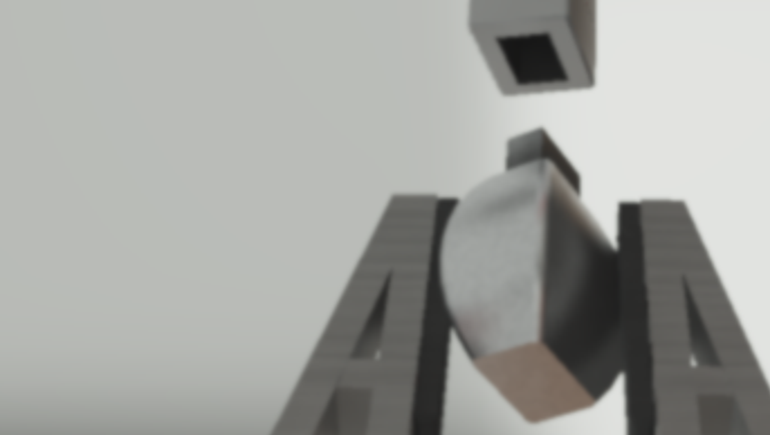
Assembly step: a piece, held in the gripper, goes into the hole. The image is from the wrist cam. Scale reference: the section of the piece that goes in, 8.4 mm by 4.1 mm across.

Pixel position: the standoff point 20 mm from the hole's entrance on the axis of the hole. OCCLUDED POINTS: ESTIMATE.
[526, 232]
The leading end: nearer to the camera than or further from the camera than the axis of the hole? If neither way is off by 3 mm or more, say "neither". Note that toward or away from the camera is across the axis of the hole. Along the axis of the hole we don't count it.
neither
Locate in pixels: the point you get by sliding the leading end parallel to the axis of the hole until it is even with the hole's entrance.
[547, 61]
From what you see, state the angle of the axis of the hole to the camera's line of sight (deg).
59°
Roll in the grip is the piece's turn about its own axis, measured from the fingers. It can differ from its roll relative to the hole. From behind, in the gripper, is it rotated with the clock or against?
against
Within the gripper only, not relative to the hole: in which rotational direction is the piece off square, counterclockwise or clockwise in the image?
Counterclockwise
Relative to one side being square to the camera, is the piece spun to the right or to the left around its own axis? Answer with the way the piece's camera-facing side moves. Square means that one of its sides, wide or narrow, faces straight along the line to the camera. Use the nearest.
left
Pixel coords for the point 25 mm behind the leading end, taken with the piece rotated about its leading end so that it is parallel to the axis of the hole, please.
[536, 396]
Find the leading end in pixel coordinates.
[544, 155]
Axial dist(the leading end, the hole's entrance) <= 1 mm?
no
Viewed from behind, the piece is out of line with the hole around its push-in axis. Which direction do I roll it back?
Clockwise
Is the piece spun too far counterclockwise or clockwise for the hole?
Counterclockwise
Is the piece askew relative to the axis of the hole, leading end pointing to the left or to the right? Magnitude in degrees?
right, 1°
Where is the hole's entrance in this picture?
[533, 59]
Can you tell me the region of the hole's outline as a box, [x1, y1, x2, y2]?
[498, 34, 566, 84]
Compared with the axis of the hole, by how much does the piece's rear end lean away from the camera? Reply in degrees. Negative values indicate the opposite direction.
-14
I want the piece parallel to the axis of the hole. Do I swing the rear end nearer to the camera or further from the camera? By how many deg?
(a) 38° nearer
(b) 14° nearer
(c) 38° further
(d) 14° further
d
